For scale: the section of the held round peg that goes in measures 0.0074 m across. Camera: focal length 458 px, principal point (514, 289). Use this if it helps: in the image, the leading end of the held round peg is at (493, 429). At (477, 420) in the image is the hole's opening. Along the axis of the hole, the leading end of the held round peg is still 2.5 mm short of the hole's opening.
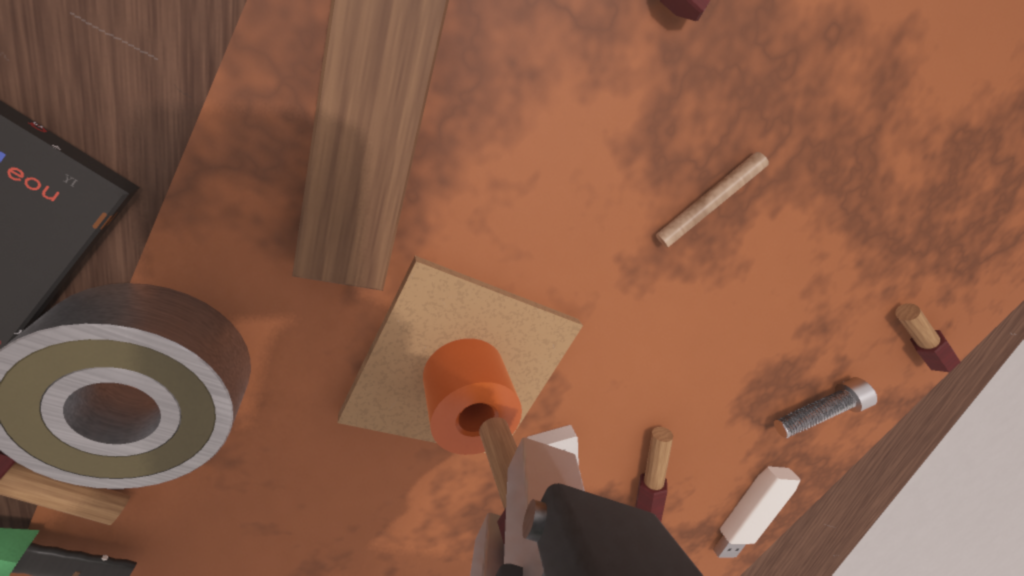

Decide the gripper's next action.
Swing the held round peg's tail end 2.5 degrees away from the viewer, pivoting on its tip. Shift the held round peg 3.2 mm to the left and 2.3 mm toward the viewer. Then push it straight in.
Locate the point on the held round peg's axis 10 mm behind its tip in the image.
(504, 458)
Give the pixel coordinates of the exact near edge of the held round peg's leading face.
(490, 418)
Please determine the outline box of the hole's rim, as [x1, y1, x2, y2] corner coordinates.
[458, 405, 495, 434]
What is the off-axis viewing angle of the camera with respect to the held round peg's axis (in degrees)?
43.3
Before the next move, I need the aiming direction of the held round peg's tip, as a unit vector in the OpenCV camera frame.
[-0.29, -0.40, 0.87]
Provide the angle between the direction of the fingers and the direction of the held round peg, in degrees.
18.6
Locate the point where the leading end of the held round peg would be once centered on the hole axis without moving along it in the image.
(479, 427)
